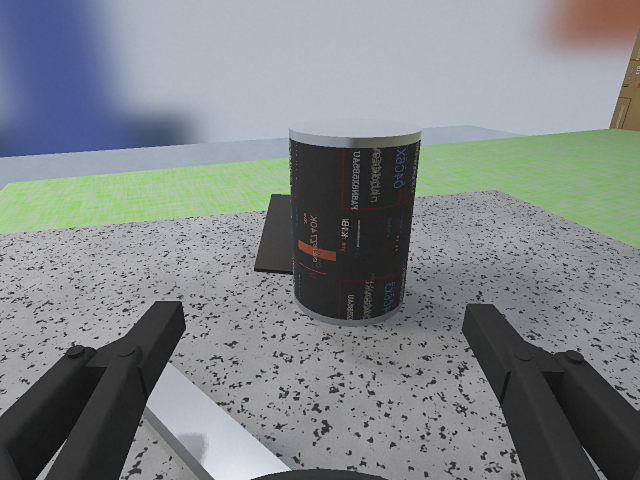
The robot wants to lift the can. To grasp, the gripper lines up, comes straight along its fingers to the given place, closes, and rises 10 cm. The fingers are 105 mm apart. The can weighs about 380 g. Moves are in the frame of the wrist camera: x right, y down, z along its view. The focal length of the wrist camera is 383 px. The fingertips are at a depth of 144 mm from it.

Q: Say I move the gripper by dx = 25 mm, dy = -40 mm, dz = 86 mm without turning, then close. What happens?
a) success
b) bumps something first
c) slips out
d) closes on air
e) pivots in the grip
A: a

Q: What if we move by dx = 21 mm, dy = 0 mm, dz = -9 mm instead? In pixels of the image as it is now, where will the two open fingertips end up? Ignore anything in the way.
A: (235, 320) and (533, 322)

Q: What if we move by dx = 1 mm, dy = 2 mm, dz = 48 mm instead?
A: (220, 299) and (430, 301)
